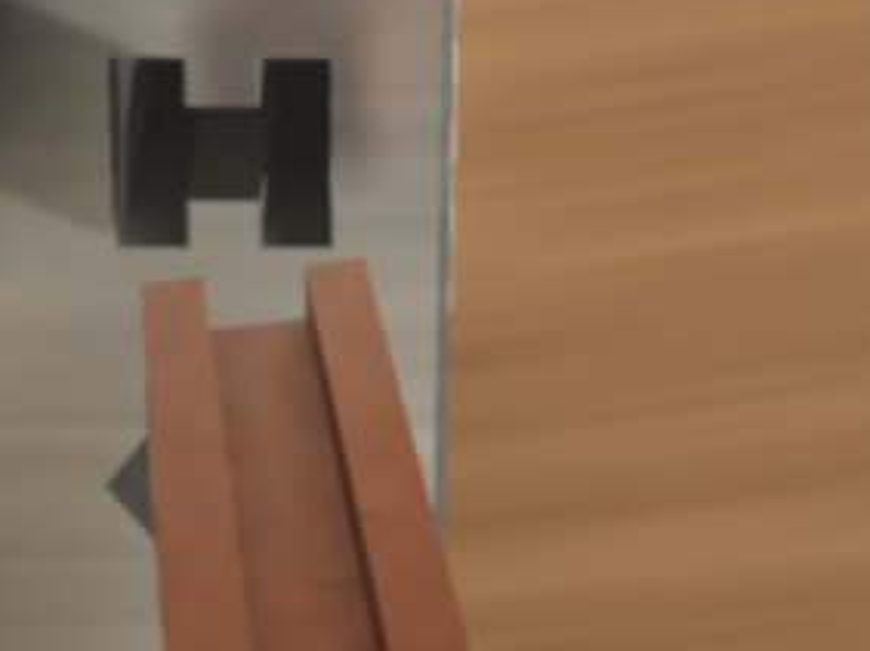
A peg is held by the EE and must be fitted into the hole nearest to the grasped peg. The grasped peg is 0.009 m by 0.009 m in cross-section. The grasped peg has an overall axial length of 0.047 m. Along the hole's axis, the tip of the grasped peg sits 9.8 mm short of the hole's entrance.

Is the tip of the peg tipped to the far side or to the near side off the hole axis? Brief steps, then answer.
Tip at [255, 364]
10 mm back along its center line: [284, 538]
If it were straight, that would be at [237, 551]
The difference has a component of 14.1 px to the near side
At about 22.77 px/mm, that's 14.1 / 22.77 = 0.6 mm
Its back end leans asin(0.6 / 10) = 3° that way, so its tip points to the far side
So: far side

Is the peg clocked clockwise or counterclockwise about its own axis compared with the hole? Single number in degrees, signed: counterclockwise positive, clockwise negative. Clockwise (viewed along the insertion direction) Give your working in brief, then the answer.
Across its tip, its midline runs from [144, 378] to [364, 350]
Matched to the hole, that would run from [144, 376] to [364, 352]
So it's rolled about 1° counterclockwise
So: 1

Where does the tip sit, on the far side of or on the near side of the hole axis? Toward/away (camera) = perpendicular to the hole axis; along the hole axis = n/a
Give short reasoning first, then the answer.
Tip at [255, 364], hole at [222, 155]
Gap along the axis ≈ 9.8 mm
Pushed straight in, it lands at [269, 219]
Its miss has a component of 59.2 px to the far side
Scale that way ≈ 19.14 px/mm
Offset = 59.2 / 19.14 = 3.1 mm
So: far side

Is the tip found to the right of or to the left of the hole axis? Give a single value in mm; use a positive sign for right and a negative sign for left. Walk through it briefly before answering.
Tip at [255, 364], hole at [222, 155]
Gap along the axis ≈ 9.8 mm
Pushed straight in, it lands at [269, 219]
Its miss has a component of 54.6 px right
Scale that way ≈ 22.0 px/mm
Offset = 54.6 / 22.0 = 2.5 mm
So: 2.5

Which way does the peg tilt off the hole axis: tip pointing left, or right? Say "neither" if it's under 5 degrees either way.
left

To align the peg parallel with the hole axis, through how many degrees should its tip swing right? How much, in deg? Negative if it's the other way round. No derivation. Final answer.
9

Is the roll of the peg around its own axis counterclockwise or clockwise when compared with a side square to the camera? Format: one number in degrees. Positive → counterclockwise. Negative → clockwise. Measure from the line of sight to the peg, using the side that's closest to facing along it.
-7

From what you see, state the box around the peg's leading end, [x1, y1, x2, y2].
[141, 258, 365, 469]

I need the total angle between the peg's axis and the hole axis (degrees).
10 degrees
